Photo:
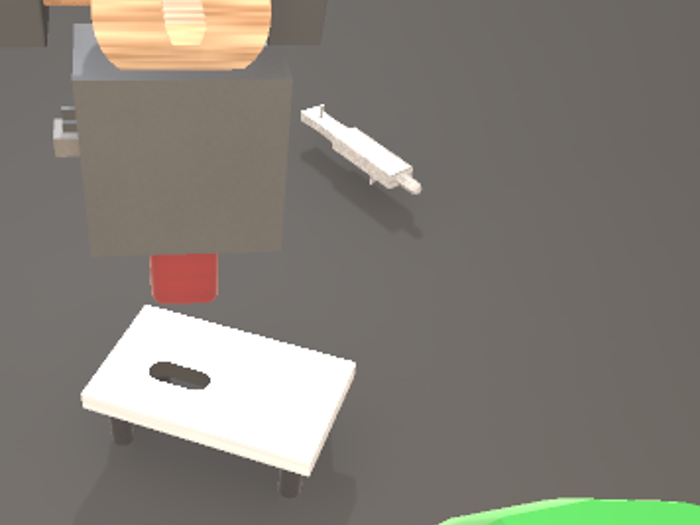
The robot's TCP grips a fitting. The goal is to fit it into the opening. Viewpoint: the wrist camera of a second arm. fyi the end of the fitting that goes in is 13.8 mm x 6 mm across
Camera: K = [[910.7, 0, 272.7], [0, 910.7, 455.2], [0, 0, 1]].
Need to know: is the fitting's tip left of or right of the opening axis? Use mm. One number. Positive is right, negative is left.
2.1
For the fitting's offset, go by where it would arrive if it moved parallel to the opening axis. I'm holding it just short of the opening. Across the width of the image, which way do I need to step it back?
To the left.
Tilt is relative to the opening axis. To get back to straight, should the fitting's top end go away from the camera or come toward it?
Toward
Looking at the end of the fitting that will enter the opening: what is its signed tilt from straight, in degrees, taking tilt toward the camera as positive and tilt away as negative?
3°
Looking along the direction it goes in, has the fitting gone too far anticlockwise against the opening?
Yes
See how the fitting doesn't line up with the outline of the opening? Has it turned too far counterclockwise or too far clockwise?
counterclockwise
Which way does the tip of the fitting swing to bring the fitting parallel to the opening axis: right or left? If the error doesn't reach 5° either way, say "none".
none
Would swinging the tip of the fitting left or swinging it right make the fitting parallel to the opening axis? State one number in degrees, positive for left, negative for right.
-1
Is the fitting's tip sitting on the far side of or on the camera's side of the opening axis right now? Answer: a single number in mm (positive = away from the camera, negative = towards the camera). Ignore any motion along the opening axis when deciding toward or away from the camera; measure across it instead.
6.9
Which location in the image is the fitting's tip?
[185, 295]
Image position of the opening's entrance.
[179, 375]
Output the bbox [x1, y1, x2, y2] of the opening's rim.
[148, 361, 210, 390]
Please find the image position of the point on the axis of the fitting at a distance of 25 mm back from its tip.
[182, 186]
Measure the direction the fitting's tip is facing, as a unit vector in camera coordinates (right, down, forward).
[-0.05, 0.69, 0.73]
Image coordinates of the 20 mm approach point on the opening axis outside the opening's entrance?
[175, 303]
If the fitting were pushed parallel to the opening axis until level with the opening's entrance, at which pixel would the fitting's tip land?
[187, 353]
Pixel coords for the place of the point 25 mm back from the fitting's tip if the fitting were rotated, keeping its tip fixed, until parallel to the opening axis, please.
[180, 189]
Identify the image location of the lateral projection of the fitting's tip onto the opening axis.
[176, 317]
